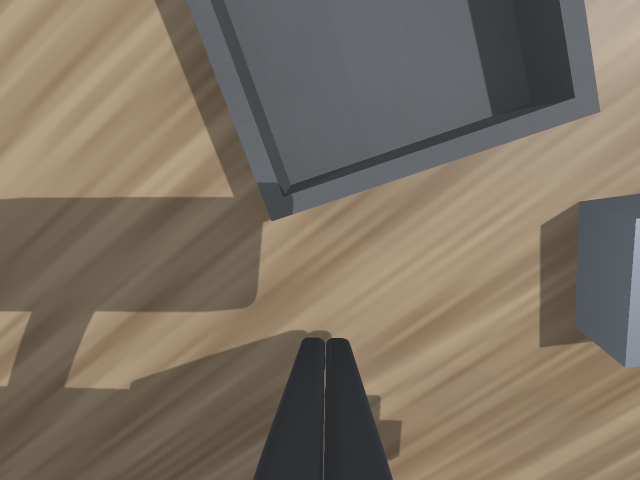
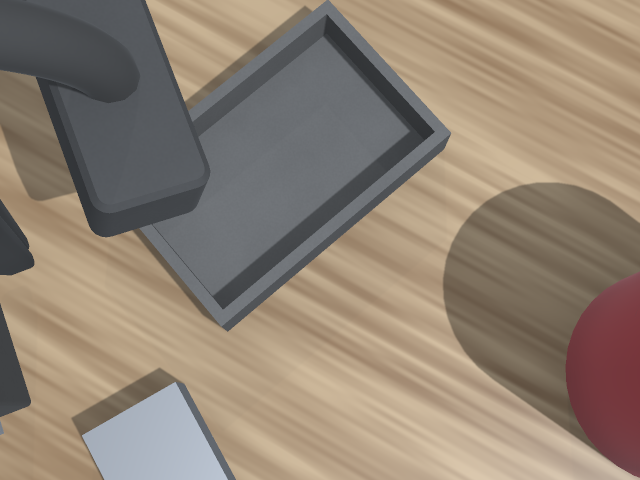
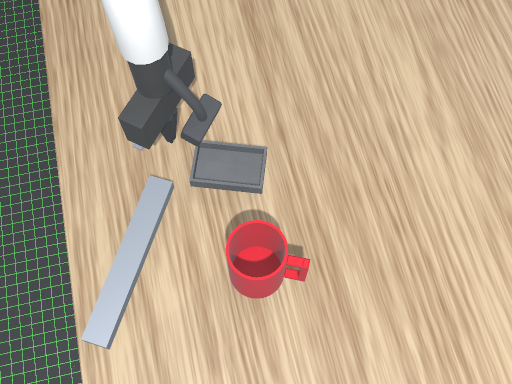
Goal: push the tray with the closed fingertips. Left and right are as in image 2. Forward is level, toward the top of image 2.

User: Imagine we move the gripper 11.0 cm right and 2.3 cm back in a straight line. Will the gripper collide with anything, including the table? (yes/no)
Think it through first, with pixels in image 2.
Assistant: Path of the gripper's tip: (17, 256) to (333, 322)
Height above the table: 0.8 cm to 0.8 cm
After 5.0 cm, a finger hits the tray at (165, 258).
Answer: yes
